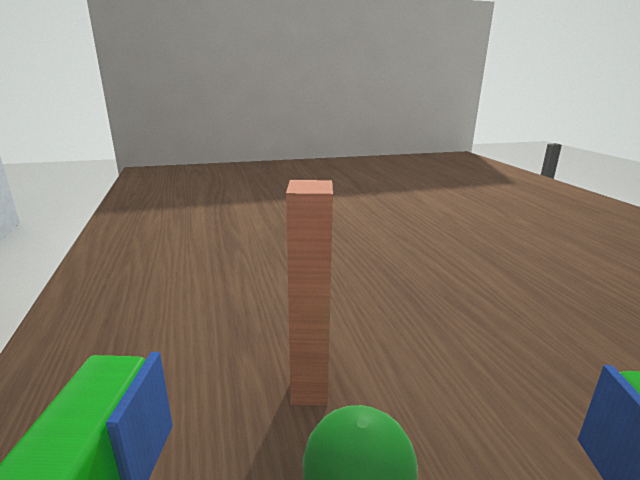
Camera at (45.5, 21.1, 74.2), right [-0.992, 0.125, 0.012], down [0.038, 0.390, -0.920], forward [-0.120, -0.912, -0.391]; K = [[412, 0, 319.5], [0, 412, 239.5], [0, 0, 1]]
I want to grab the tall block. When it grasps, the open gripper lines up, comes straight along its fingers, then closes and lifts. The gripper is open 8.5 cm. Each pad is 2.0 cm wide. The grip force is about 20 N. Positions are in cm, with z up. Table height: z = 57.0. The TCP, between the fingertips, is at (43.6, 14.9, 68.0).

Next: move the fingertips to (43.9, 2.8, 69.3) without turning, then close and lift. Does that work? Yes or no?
Yes

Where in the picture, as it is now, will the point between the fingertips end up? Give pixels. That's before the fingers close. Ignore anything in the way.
(304, 181)

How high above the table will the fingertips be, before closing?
12.3 cm
